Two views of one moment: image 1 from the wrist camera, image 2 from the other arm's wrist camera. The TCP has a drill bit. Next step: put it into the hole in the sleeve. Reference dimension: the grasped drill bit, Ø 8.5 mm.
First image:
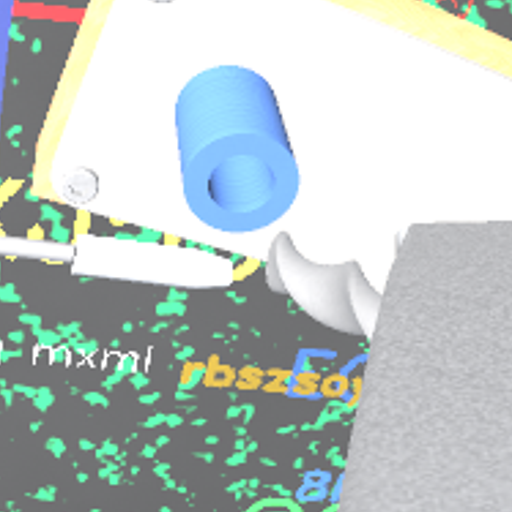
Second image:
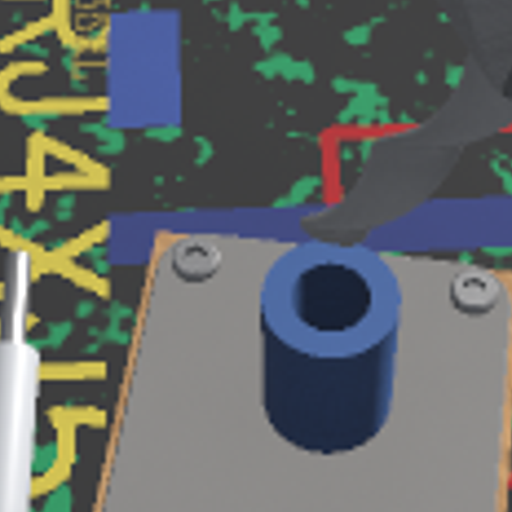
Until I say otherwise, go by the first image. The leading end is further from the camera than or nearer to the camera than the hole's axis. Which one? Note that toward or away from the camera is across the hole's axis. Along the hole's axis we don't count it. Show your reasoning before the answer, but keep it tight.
The first image: leading end at [279, 261], hole at [241, 184]
The second image: leading end at [333, 230], hole at [330, 297]
Let g be the gap along the axis, d the offset away from the first image's camera, and s the offset to the right in the first image
s ≈ 2.8 mm
In the first image it looks 11.3 mm out along the axis: 0.52 g + 0.85 d - 0.02 s = 11.3
In the second image it looks 7.7 mm out along the axis: 0.54 g - 0.41 d - 0.73 s = 7.7
Solving: g = 19.2 mm, d = 1.6 mm
So: Further

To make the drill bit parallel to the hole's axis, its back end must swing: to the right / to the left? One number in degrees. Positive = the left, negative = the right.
+18

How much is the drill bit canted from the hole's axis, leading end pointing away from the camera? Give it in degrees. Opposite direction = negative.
+19

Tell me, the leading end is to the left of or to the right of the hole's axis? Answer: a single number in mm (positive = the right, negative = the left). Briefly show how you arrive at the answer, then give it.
Leading end at [279, 261], hole at [241, 184]
Gap along the axis ≈ 19.1 mm
Pushed straight in, it lands at [262, 189]
Its miss has a component of 19.0 px to the right
Scale that way ≈ 6.72 px/mm
Offset = 19.0 / 6.72 = 2.8 mm
So: +2.8
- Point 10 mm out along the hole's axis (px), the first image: [249, 220]
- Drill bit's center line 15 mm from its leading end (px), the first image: [325, 285]
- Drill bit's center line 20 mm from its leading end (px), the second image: [416, 155]
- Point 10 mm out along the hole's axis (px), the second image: [332, 251]
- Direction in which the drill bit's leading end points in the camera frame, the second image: [-0.45, 0.44, 0.78]
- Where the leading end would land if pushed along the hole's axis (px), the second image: [329, 319]

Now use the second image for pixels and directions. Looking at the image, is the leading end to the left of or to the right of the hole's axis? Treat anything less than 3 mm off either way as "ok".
ok
